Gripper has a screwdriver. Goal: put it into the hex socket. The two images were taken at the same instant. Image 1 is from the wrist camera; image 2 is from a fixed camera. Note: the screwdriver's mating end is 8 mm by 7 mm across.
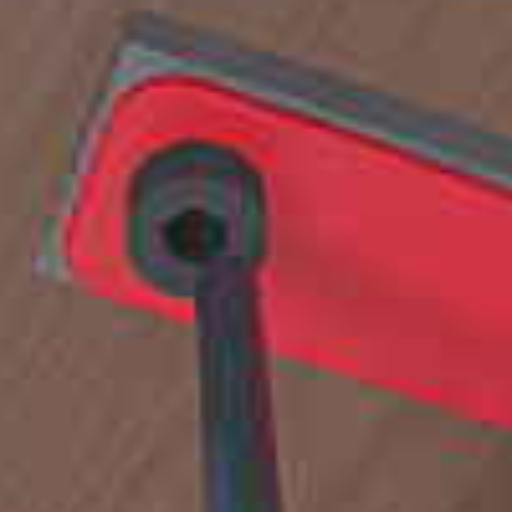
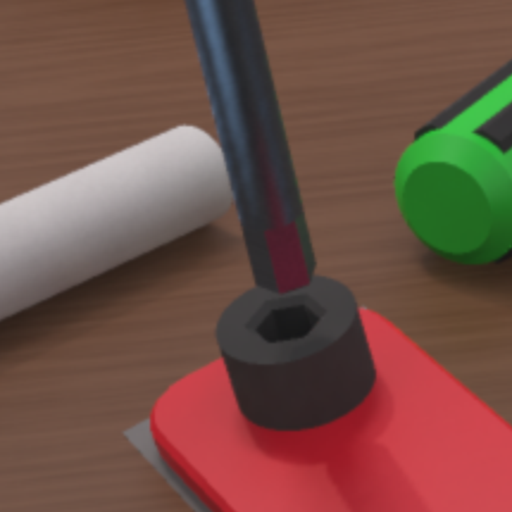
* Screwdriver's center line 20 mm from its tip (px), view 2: [254, 143]
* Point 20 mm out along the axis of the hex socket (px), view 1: [195, 323]
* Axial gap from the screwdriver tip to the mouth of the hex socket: 8.2 mm
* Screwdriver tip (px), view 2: [286, 277]

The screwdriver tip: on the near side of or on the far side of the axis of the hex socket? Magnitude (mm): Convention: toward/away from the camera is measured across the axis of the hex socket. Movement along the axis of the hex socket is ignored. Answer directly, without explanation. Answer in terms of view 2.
3.5 mm to the near side
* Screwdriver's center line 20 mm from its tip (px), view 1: [232, 363]

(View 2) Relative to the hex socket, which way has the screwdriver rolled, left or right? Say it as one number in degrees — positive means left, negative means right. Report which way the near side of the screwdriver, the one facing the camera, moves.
-19
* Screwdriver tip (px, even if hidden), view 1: [226, 279]
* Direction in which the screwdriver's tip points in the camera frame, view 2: [0.25, 0.87, 0.42]
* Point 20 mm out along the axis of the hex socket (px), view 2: [246, 189]

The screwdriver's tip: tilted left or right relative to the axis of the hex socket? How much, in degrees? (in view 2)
3 degrees left

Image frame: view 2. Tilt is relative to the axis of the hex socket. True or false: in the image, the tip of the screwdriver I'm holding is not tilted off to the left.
False
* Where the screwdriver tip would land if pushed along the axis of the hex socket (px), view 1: [225, 246]
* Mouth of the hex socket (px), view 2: [285, 318]
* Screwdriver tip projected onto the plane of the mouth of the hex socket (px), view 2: [302, 330]
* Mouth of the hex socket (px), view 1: [196, 239]
